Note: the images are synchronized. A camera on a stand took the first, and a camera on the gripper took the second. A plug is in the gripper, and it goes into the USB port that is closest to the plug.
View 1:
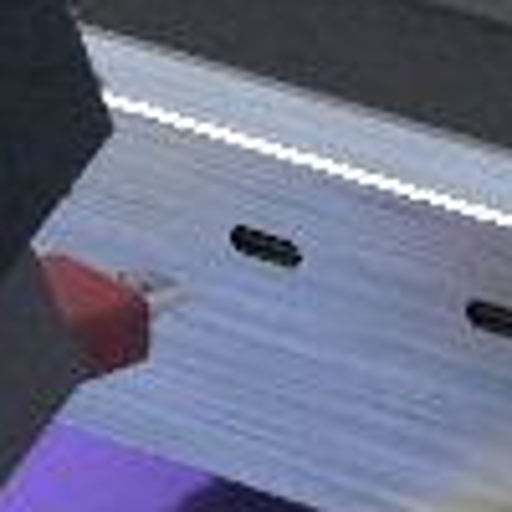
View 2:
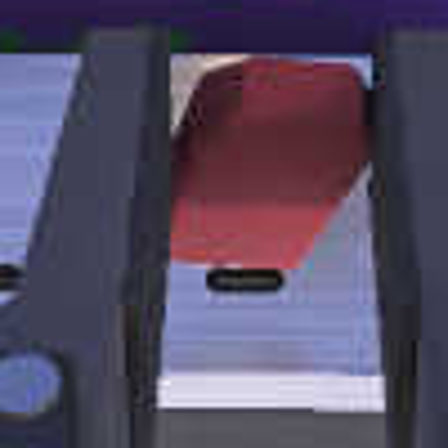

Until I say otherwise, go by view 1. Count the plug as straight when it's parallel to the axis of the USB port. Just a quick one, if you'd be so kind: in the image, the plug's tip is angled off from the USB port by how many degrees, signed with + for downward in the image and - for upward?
+7°

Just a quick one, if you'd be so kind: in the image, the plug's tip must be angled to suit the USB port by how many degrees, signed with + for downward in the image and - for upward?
-7°

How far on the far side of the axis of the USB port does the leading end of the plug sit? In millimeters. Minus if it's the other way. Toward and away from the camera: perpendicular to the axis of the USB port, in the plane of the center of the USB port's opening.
-5

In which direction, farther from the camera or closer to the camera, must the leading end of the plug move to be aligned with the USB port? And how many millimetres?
Farther, 5 mm

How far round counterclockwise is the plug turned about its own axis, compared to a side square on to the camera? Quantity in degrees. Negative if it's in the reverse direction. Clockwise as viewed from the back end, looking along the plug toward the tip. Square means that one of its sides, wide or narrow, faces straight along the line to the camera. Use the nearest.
-30
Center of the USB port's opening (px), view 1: (265, 247)
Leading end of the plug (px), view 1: (161, 284)
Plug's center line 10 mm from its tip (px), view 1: (77, 313)
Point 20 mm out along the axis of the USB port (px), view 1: (134, 315)
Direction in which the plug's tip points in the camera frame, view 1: [0.76, -0.31, 0.57]
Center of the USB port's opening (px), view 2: (244, 279)
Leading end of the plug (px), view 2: (210, 255)
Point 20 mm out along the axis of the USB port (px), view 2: (242, 214)
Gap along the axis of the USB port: 20 mm
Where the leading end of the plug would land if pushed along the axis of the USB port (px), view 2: (216, 315)
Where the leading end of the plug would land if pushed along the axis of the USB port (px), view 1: (290, 217)

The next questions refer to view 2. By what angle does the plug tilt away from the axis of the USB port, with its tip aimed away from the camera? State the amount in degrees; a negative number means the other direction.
+1
